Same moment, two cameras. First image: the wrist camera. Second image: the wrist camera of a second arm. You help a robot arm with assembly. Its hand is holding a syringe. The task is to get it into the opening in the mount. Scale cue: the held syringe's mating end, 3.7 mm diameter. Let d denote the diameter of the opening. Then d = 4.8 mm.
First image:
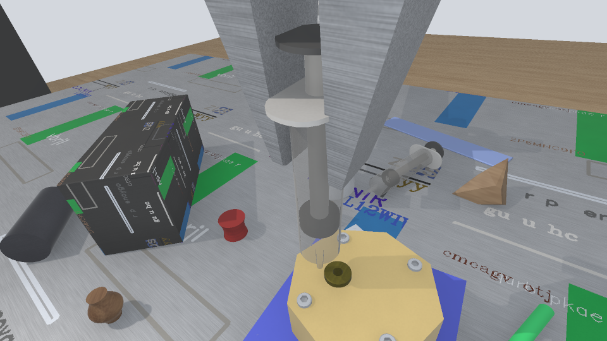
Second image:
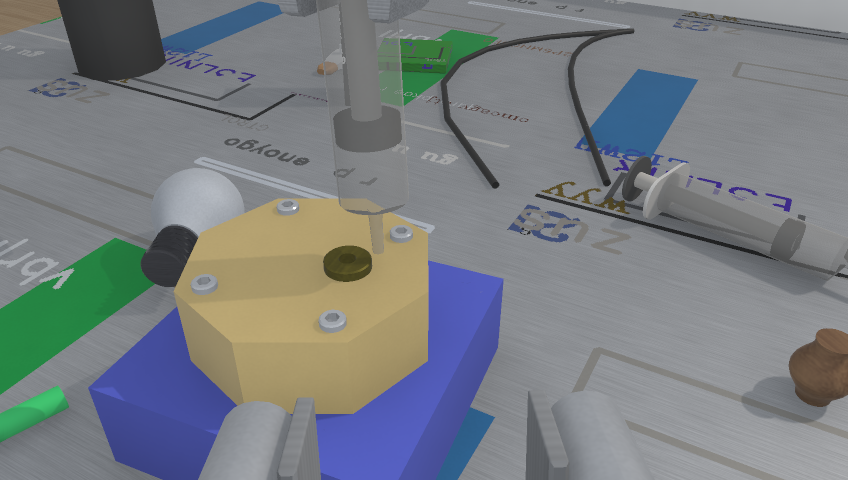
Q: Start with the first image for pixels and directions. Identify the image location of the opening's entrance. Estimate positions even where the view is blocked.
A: (337, 271)
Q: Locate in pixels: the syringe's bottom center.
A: (319, 266)
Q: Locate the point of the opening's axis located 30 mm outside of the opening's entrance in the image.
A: (337, 227)
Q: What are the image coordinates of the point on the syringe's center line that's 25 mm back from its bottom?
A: (319, 233)
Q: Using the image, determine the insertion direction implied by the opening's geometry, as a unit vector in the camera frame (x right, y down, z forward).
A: [0.07, 0.82, 0.57]
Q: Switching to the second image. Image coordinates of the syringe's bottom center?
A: (378, 251)
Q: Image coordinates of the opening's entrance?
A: (347, 258)
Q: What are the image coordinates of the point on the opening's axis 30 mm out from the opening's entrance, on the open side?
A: (340, 159)
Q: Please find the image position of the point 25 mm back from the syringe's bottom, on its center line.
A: (371, 165)
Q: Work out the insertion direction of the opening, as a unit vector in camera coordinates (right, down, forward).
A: [0.00, 0.83, 0.57]
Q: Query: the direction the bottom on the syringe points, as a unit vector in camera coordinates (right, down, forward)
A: [0.04, 0.87, 0.50]
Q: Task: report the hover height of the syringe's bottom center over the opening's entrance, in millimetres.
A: 2.6
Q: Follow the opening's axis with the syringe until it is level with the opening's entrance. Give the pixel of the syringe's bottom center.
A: (378, 259)
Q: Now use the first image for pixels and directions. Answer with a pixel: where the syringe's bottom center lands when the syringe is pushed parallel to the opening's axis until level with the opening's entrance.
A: (320, 269)
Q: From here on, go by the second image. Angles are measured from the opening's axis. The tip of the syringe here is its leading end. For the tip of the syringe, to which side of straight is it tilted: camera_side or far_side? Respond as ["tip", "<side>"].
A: ["tip", "camera_side"]
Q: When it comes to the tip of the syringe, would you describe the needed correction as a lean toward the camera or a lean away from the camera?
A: Away
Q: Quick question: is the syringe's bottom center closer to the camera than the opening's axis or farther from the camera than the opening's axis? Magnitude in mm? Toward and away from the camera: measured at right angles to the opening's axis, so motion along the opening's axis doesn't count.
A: 1.3 mm closer
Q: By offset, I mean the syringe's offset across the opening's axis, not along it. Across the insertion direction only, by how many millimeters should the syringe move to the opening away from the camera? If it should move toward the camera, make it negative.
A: +1.3 mm
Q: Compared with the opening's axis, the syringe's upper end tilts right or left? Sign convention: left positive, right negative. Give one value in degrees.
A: 2
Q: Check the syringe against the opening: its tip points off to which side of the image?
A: Right
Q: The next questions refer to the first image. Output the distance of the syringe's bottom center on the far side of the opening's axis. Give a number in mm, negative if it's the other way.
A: 1.3
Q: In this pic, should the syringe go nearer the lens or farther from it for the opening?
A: Nearer
